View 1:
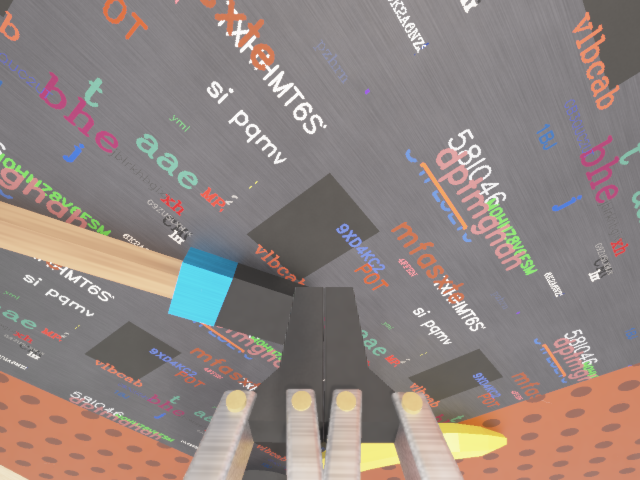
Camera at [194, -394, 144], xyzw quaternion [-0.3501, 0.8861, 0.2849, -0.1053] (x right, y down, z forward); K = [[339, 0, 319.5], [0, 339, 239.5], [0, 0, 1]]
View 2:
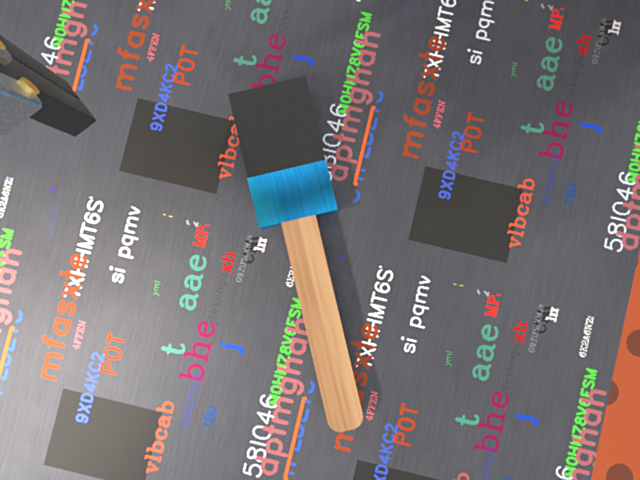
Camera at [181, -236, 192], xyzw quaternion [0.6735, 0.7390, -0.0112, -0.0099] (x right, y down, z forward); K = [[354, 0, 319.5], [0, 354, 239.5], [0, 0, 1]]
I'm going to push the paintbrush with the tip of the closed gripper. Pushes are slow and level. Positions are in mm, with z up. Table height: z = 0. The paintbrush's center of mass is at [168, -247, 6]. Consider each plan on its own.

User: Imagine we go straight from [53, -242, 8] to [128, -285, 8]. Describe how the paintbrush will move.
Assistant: It slides, and turns counterclockwise by about 20° (seen from above).

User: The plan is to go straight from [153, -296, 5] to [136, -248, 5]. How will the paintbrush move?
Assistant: It slides, and turns clockwise by about 20° (seen from above).

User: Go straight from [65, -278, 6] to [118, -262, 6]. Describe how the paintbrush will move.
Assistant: It slides along with almost no turn.

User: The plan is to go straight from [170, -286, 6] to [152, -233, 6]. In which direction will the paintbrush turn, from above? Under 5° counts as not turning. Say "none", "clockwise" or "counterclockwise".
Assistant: clockwise

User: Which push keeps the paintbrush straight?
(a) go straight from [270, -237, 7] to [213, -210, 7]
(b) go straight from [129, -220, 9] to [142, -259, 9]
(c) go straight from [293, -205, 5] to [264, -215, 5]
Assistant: (c)

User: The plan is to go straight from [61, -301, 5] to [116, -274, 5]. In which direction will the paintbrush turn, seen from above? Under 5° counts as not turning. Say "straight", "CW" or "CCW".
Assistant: straight

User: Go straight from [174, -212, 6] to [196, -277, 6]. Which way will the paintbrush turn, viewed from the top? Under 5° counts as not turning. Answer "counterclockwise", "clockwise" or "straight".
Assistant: clockwise

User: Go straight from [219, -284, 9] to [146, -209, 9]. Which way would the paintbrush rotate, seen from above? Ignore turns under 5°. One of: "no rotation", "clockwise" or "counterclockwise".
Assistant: counterclockwise

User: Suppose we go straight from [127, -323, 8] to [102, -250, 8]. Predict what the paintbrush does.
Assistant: It slides, and turns clockwise by about 25° (seen from above).

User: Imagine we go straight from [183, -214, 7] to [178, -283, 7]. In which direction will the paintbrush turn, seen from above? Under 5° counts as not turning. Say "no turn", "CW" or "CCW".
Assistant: CW

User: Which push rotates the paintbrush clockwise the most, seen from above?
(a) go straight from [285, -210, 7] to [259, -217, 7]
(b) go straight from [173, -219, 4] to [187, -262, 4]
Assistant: (b)
